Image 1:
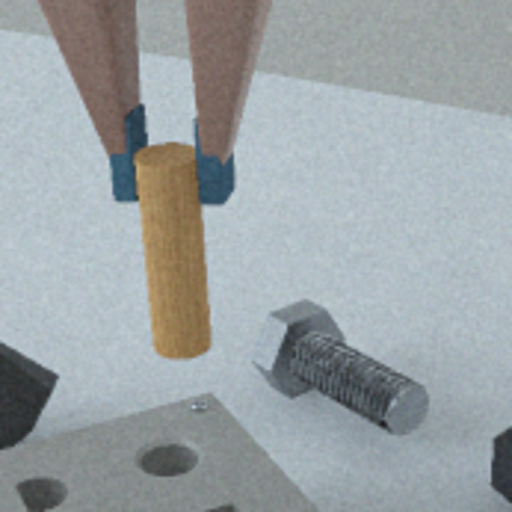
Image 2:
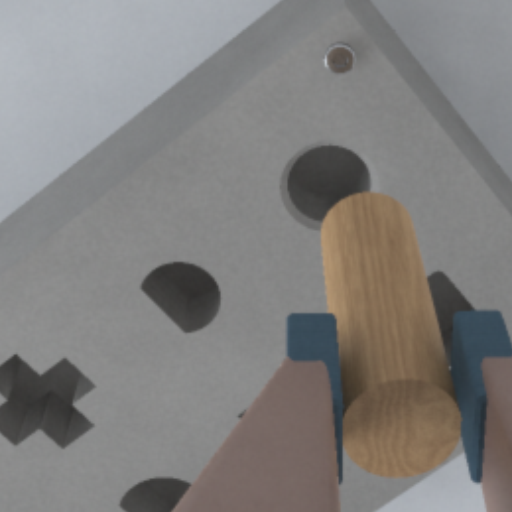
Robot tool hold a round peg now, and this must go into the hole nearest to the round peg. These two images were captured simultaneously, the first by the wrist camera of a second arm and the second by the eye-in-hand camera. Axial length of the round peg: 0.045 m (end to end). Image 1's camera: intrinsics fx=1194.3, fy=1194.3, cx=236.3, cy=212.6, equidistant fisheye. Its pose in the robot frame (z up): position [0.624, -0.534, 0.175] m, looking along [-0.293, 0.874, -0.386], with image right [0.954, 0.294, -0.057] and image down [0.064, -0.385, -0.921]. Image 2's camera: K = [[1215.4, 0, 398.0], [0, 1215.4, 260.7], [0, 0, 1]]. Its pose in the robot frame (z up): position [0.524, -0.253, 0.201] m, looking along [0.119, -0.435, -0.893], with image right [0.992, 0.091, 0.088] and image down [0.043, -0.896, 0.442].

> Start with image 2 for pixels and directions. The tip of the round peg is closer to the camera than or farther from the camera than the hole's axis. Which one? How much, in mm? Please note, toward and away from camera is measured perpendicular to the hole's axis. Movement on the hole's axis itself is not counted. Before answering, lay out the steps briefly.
Image 2: tip at [367, 234], hole at [329, 187]
Image 1: tip at [182, 344], hole at [169, 456]
Let g be the gap along the axis, d the offset away from image 2's camera, and s the offset to the right in image 2
s ≈ 4.7 mm
In image 2 it looks 6.9 mm out along the axis: 0.39 g + 0.92 d - 0.03 s = 6.9
In image 1 it looks 24.0 mm out along the axis: 0.83 g - 0.55 d - 0.12 s = 24.0
Solving: g = 27.1 mm, d = -3.8 mm
Final answer: Closer, 3.8 mm
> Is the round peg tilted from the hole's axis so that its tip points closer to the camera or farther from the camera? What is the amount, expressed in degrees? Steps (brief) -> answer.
If it were straight, the round peg would be seen about 25° from end-on
It's seen about 28° from end-on
Its tail end leans 28 - 25 = 3° farther from the camera, so its tip points closer to the camera
Final answer: Closer, 3°
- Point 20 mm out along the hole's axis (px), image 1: [161, 381]
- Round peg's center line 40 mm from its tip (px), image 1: [168, 175]
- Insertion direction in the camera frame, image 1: [0.06, 0.92, 0.39]
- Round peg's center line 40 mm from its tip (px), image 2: [397, 404]
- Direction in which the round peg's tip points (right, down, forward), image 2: [-0.10, -0.48, 0.87]
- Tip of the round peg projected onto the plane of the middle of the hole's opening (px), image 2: [356, 161]
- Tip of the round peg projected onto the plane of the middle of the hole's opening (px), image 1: [191, 447]
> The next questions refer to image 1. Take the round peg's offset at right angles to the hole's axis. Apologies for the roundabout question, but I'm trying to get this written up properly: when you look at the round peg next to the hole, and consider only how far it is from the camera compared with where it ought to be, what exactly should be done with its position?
Move it closer to the camera
